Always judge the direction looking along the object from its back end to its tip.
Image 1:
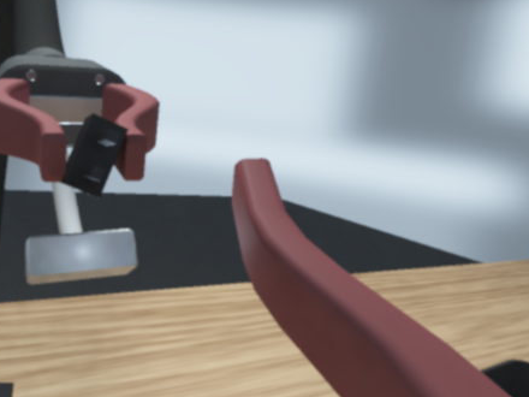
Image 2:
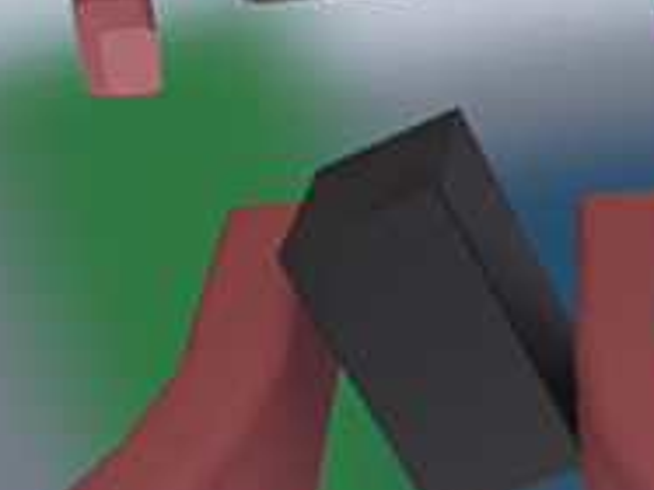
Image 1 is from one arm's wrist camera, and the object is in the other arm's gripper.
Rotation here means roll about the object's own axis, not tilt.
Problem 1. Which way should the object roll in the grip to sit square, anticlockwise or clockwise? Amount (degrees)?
22.8° clockwise
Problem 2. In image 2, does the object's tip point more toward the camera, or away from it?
away
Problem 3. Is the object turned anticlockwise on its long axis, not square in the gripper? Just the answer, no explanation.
yes
